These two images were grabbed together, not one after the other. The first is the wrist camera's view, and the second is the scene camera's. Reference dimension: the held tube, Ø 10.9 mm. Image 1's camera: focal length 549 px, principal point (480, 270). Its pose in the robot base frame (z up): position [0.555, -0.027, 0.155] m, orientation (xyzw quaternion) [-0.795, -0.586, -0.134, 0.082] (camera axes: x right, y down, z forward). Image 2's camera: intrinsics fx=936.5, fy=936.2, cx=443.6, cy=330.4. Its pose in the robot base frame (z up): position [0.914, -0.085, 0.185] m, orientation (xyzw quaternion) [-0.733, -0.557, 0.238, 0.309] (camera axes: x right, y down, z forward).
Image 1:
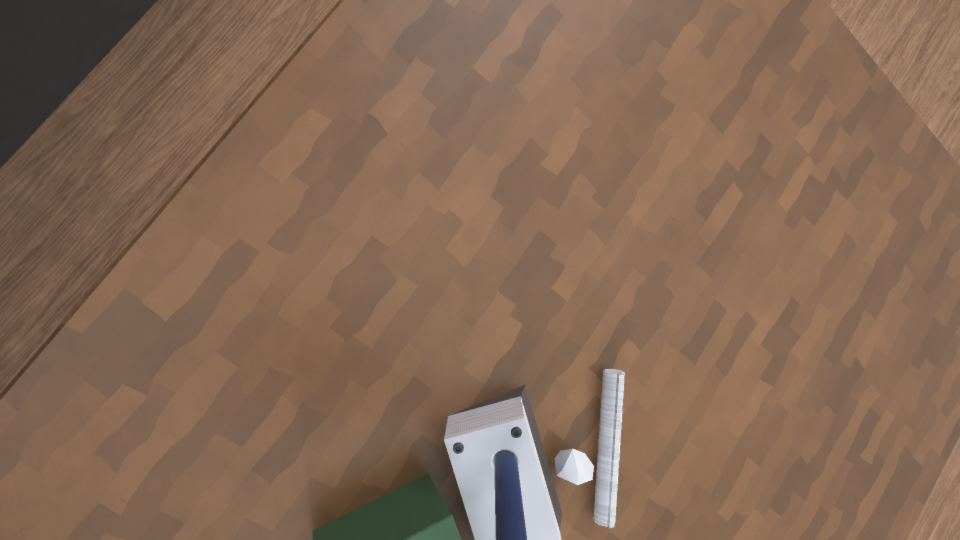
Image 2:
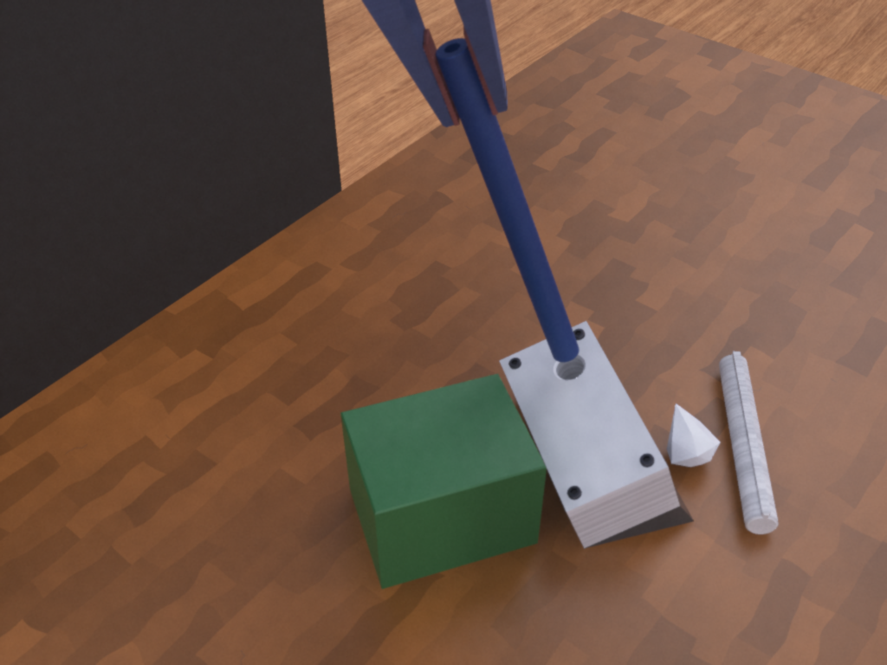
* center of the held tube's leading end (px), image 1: (506, 464)
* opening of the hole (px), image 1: (504, 462)
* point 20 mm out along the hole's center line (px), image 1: (505, 483)
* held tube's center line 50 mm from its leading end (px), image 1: (509, 519)
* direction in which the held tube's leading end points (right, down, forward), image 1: [0.02, -0.06, 1.00]
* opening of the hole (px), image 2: (569, 366)
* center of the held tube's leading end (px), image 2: (565, 351)
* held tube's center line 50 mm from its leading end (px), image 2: (532, 261)
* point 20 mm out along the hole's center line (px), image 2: (557, 336)
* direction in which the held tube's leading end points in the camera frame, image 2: [0.33, 0.67, 0.67]
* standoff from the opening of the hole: 7 mm
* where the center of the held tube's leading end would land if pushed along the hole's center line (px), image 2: (569, 362)
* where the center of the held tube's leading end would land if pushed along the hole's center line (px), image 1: (505, 457)

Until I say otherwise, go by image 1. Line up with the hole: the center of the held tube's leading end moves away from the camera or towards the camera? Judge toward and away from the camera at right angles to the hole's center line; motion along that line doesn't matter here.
away

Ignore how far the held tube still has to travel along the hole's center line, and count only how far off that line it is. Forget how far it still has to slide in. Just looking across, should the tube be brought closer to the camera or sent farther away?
farther away

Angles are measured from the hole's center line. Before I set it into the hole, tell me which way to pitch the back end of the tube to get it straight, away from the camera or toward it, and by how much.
Away from the camera by 4°

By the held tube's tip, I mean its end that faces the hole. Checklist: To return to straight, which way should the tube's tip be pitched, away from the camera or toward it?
The tip should be pitched 4° toward the camera.
